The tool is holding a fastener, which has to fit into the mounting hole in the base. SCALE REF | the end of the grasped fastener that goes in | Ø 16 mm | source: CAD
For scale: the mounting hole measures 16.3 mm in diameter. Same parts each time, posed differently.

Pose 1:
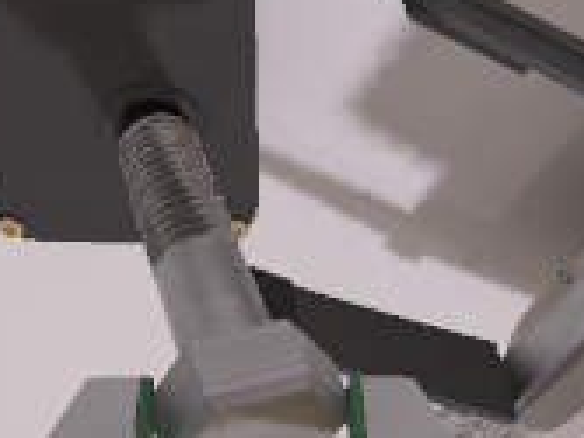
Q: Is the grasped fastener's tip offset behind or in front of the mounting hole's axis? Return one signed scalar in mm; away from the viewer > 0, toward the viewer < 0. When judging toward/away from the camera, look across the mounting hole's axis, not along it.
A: -3.4
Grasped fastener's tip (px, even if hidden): [156, 143]
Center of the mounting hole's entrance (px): [153, 131]

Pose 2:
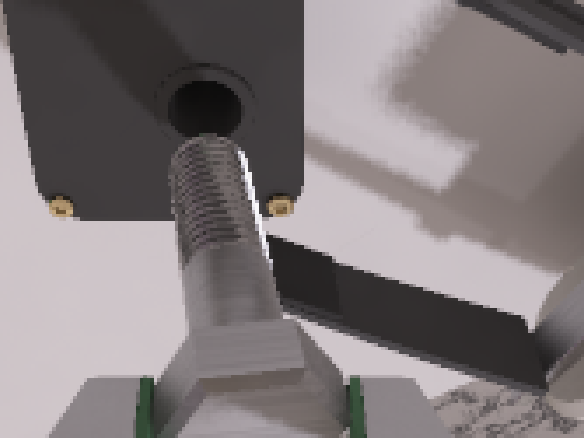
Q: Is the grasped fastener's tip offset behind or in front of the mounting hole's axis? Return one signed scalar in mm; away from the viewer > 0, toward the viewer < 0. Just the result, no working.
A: 2.8
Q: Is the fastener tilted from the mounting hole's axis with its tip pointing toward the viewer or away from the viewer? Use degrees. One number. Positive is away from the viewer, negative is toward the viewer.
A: 6
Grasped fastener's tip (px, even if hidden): [207, 165]
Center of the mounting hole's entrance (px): [204, 111]

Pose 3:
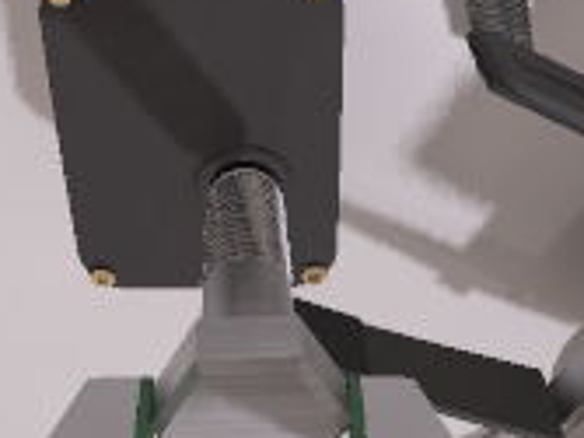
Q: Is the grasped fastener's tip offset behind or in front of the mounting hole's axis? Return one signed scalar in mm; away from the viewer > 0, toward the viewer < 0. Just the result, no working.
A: -7.7
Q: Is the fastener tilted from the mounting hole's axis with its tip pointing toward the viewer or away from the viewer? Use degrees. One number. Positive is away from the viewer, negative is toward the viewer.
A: 12
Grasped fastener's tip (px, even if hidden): [245, 200]
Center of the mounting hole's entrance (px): [244, 189]

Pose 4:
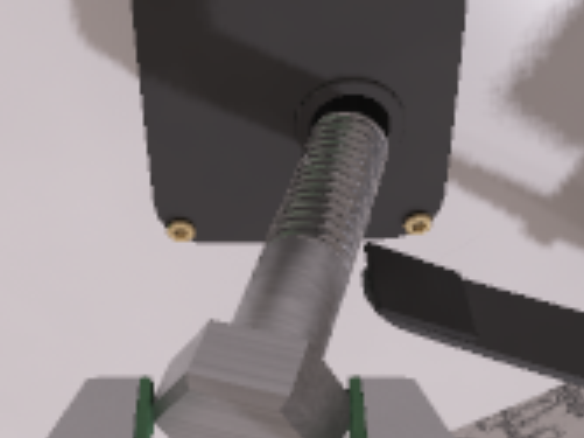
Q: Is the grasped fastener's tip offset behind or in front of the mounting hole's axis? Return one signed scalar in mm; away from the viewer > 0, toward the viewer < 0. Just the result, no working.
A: 1.7
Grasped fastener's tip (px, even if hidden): [350, 141]
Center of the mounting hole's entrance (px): [350, 127]

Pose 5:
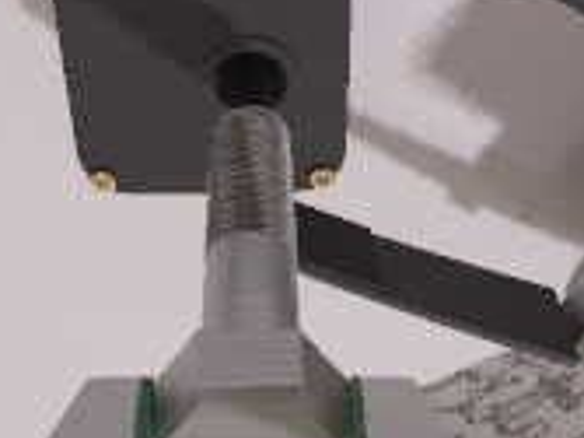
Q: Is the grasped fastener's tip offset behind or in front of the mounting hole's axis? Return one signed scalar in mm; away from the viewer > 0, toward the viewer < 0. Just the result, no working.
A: 0.0
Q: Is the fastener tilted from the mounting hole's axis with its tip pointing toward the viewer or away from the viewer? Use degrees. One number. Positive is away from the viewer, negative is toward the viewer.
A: 0
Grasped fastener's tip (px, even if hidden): [250, 135]
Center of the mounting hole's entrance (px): [250, 83]

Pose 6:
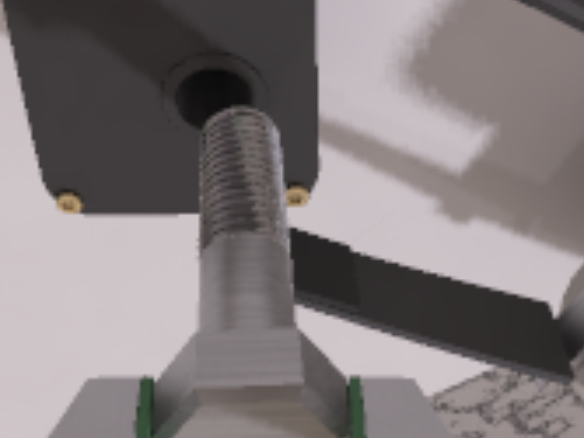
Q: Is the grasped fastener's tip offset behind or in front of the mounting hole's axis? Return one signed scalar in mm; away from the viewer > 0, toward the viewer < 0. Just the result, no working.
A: 1.9
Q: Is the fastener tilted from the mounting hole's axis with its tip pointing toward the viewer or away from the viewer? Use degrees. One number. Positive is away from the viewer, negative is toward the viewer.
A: 0
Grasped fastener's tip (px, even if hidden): [240, 136]
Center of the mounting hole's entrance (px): [214, 100]

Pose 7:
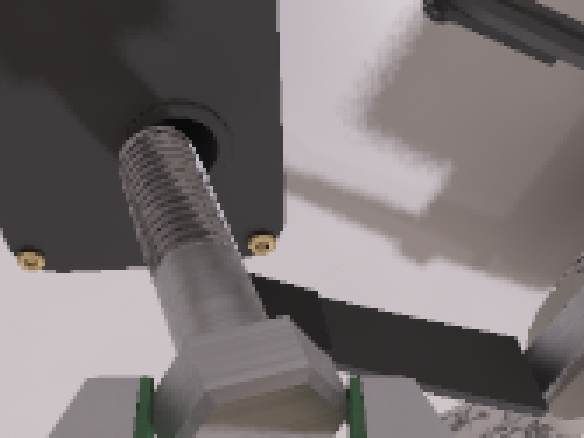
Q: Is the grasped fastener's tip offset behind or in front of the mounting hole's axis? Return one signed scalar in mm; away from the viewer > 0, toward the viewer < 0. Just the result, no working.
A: -0.7
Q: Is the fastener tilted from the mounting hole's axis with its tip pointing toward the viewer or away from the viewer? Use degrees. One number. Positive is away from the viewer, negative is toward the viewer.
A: 0
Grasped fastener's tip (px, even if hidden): [155, 157]
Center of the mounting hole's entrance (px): [178, 150]

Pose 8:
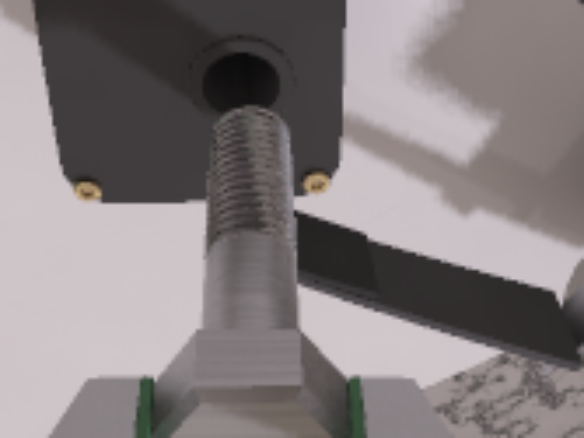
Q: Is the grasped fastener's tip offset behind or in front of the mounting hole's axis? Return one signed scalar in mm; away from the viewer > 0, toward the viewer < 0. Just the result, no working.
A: 4.7
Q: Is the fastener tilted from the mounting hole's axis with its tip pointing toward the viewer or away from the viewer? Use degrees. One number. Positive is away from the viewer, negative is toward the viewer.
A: 0
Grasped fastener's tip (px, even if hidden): [250, 135]
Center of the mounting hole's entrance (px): [241, 86]
